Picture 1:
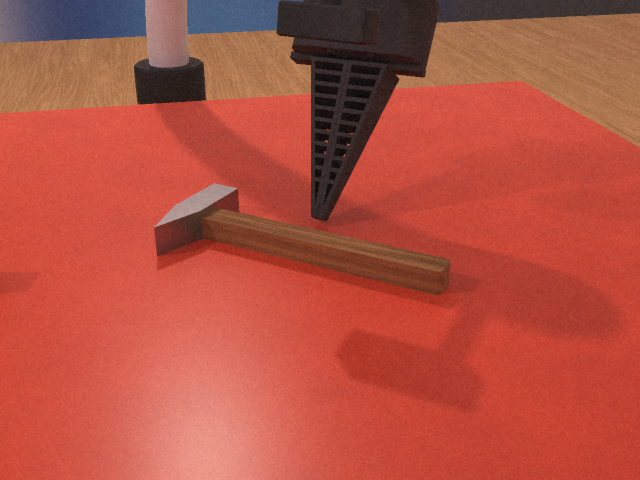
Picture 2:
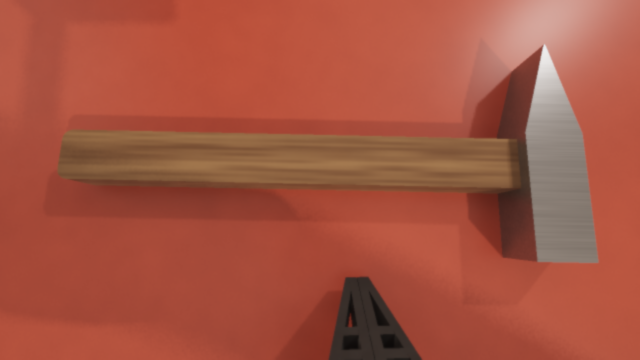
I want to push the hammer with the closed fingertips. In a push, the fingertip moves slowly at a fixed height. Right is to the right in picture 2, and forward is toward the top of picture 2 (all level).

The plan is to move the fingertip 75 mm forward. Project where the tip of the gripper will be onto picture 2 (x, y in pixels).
[353, 118]

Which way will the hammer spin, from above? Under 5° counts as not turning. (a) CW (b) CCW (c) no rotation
a

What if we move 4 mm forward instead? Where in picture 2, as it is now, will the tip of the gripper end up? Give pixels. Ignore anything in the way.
[356, 277]

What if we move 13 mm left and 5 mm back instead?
[325, 298]
